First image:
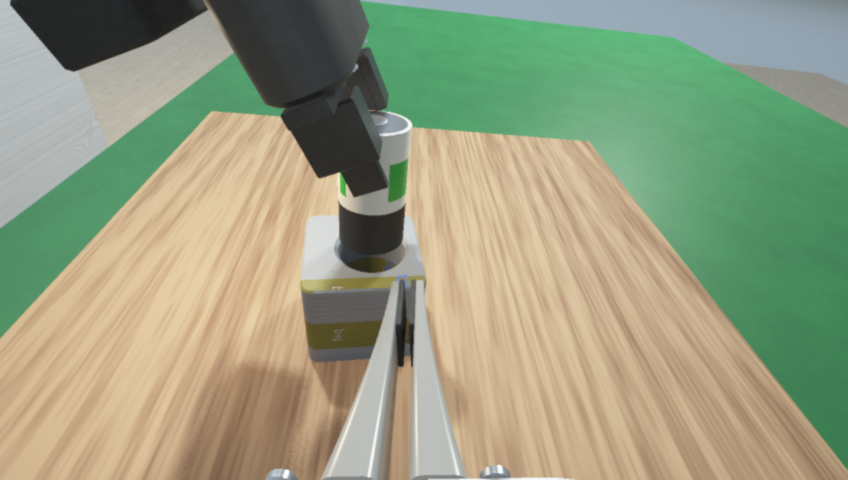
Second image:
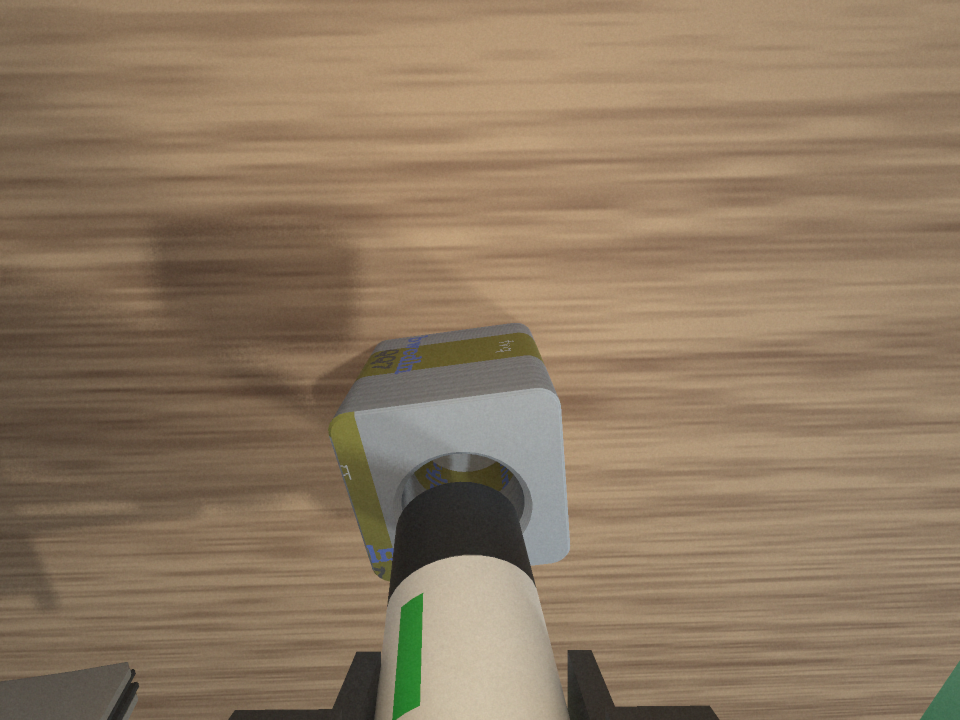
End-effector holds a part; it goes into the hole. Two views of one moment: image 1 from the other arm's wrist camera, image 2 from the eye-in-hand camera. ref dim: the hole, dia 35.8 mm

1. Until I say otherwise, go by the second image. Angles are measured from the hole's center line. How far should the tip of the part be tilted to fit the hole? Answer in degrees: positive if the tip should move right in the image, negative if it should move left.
+5°

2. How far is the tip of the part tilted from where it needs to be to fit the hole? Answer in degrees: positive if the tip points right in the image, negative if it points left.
-5°
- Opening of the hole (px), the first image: [371, 247]
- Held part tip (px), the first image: [371, 236]
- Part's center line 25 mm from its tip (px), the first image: [372, 194]
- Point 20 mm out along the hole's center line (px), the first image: [372, 216]
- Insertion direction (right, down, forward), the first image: [-0.10, 0.77, 0.63]
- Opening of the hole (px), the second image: [463, 509]
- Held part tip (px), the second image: [458, 530]
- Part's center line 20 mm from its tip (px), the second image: [463, 598]
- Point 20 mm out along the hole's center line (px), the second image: [461, 569]
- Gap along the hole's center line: 8.1 mm
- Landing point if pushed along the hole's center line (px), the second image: [459, 509]
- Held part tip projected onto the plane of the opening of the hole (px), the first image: [371, 248]
